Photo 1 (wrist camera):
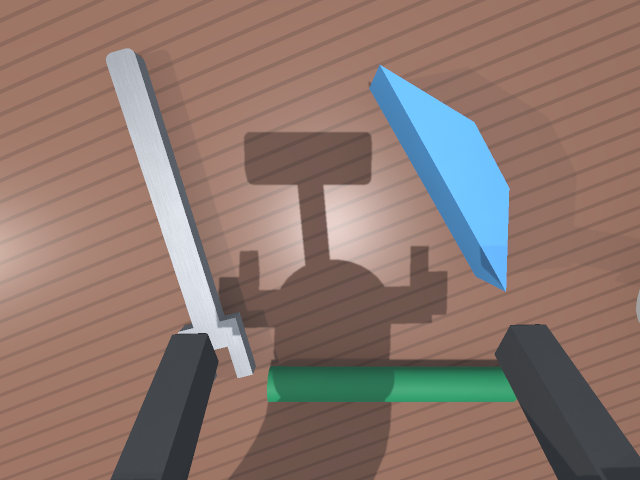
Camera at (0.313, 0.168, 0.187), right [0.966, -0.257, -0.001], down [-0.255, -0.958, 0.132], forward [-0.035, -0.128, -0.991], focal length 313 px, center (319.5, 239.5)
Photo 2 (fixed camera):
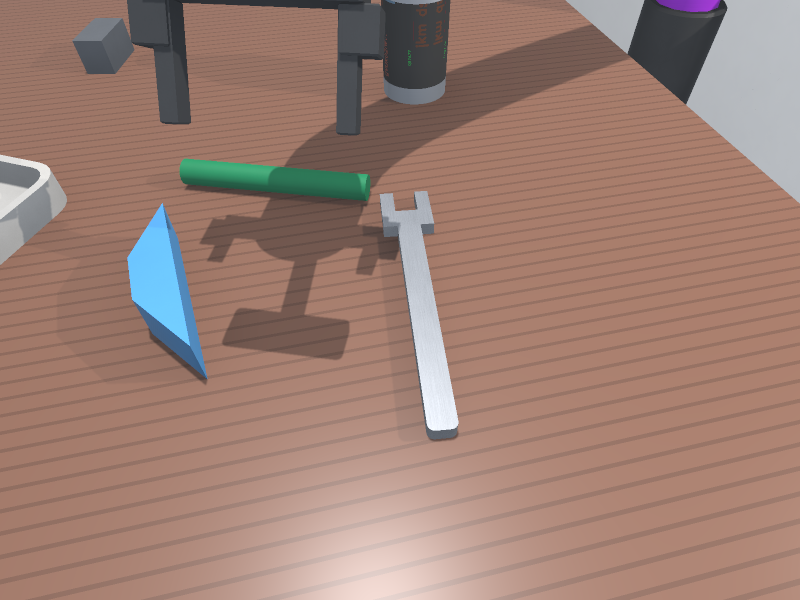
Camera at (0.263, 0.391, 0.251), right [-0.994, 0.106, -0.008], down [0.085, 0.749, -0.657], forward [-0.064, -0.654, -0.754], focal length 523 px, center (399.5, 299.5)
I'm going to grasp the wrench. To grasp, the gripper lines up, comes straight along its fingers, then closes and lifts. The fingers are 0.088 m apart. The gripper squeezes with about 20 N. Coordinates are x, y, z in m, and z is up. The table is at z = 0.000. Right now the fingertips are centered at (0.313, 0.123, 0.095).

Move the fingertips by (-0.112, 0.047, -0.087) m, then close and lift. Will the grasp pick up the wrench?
Yes

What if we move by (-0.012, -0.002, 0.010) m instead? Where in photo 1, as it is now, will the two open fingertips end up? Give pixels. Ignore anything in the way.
(163, 380) and (478, 372)

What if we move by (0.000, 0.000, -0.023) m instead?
(235, 316) and (465, 310)

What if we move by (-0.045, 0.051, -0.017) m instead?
(64, 220) and (316, 213)

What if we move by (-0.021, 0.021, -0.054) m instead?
(195, 263) and (382, 257)

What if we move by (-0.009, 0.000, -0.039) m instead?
(223, 308) and (427, 303)
